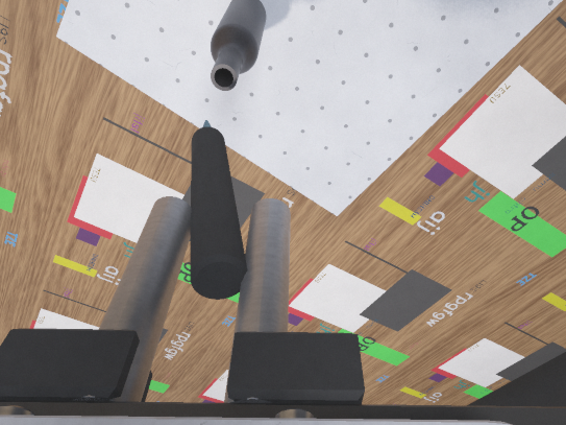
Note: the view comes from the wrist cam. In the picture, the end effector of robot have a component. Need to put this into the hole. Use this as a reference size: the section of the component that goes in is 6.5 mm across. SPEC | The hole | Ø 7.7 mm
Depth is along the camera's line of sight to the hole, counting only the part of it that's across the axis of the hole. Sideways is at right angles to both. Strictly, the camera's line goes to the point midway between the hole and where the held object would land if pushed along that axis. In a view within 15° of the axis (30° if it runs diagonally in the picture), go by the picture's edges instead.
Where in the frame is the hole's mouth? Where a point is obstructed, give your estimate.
(223, 77)

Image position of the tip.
(206, 121)

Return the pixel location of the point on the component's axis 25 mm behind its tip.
(208, 145)

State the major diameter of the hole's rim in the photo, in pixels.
20

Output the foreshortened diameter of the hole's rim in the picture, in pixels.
18

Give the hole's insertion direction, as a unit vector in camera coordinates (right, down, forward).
[0.00, -0.66, 0.75]

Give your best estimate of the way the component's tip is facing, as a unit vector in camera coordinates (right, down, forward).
[-0.21, -0.55, 0.81]

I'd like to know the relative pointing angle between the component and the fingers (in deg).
14

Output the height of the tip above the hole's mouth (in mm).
25

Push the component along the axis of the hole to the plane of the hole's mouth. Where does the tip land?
(216, 94)

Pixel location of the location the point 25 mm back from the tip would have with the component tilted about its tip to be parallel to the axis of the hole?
(193, 155)

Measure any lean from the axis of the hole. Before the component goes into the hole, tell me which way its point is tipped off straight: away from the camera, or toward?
Away

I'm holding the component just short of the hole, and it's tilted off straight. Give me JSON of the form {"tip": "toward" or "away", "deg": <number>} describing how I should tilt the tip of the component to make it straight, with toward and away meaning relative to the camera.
{"tip": "toward", "deg": 12}

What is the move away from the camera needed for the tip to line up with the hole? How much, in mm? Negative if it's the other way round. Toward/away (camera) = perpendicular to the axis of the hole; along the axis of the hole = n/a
-8

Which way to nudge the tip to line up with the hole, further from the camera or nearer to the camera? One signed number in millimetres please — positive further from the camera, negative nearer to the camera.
-8

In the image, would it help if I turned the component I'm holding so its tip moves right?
Yes

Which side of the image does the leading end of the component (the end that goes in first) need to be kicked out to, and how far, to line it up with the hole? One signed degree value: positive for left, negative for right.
-7°
